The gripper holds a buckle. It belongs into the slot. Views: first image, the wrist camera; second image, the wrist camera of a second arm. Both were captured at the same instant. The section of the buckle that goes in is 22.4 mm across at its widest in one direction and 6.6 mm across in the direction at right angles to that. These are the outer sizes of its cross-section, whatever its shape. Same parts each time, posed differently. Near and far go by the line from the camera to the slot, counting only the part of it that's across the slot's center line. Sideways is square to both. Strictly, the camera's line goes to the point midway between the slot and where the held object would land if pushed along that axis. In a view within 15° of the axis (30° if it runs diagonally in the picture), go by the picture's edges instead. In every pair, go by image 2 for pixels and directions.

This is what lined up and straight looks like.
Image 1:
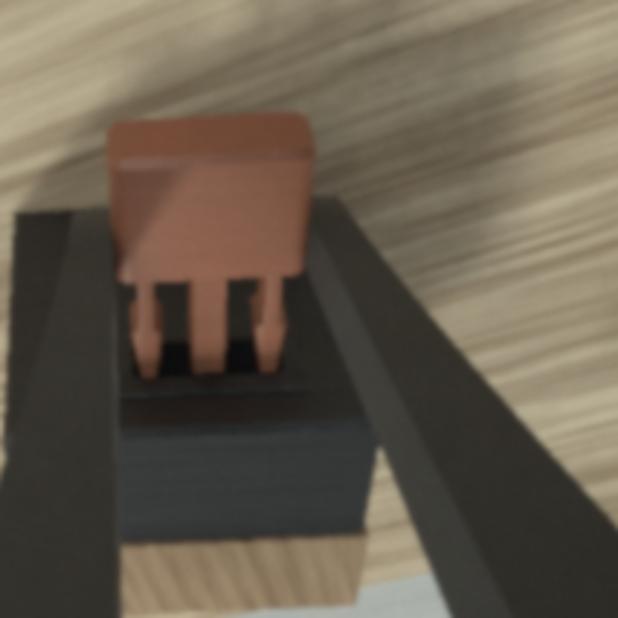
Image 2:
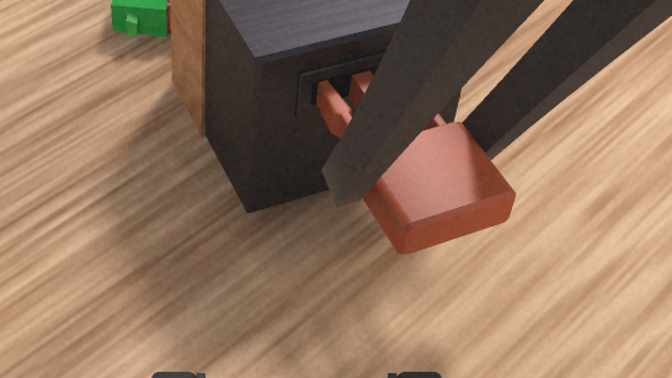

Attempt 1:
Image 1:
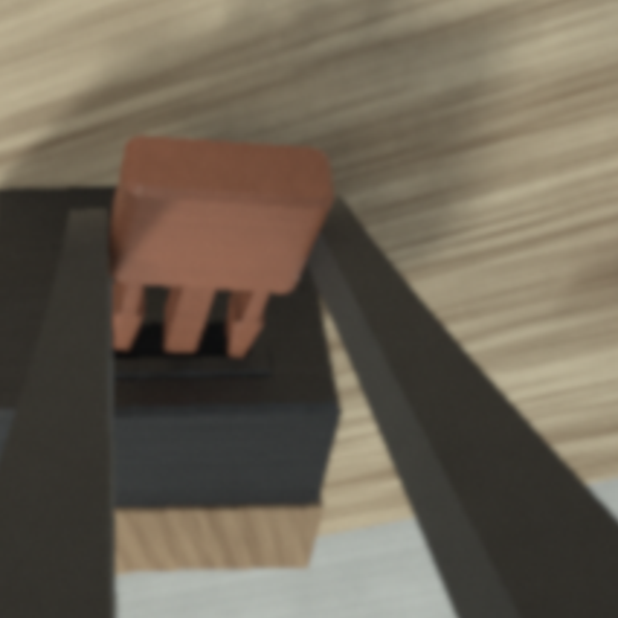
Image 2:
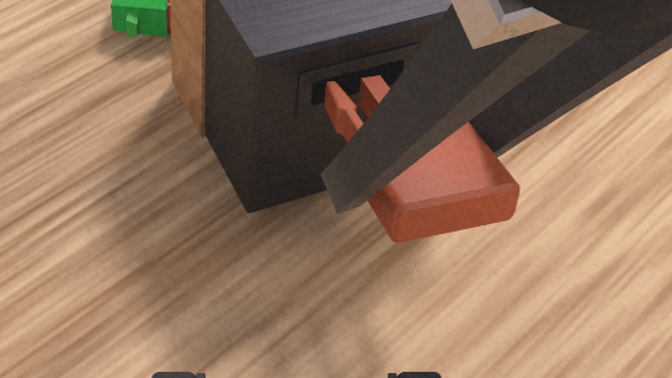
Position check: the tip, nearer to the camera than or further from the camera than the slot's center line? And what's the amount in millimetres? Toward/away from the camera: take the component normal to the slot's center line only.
1.6 mm nearer
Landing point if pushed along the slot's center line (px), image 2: (359, 75)
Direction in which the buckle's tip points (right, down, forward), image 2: [-0.33, -0.57, 0.75]
